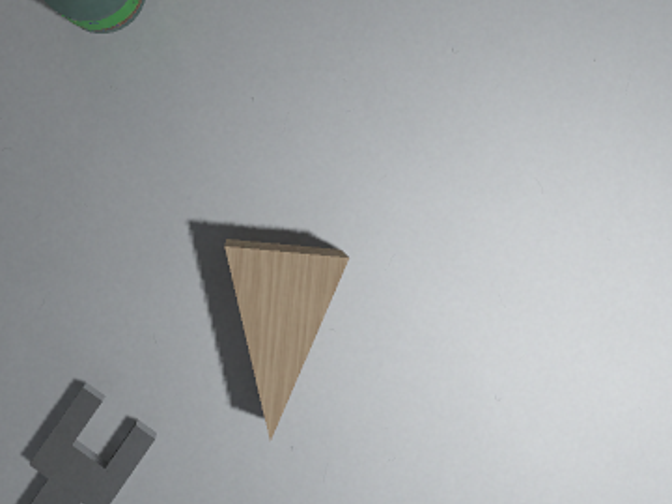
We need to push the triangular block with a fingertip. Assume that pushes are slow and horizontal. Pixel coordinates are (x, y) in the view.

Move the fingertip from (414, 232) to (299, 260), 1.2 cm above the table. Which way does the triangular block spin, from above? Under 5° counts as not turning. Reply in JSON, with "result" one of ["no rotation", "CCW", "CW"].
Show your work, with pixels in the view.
In the view, it goes mostly left.
The center of mass is at (280, 308).
The push's line passes above the center of mass.
Pushing left, above the center of mass, turns it counterclockwise.
Answer: {"result": "CCW"}
